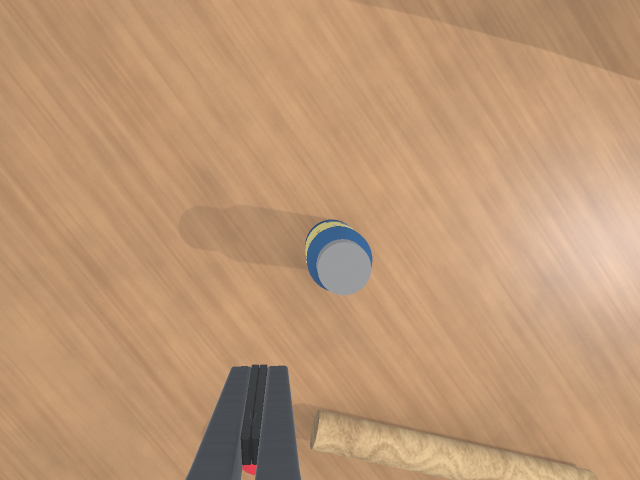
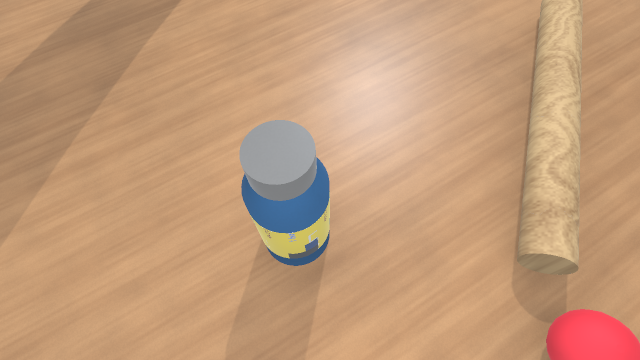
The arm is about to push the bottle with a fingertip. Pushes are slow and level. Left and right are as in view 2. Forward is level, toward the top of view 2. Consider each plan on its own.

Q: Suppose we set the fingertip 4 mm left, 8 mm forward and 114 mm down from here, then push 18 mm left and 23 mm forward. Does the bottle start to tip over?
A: Yes.

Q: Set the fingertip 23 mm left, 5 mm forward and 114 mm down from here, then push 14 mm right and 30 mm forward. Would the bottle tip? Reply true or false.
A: true

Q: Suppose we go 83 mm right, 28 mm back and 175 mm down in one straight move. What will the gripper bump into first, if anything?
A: Nothing

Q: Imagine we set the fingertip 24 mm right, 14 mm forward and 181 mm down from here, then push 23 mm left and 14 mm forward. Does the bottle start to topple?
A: No

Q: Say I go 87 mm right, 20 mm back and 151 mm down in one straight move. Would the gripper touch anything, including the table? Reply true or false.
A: false
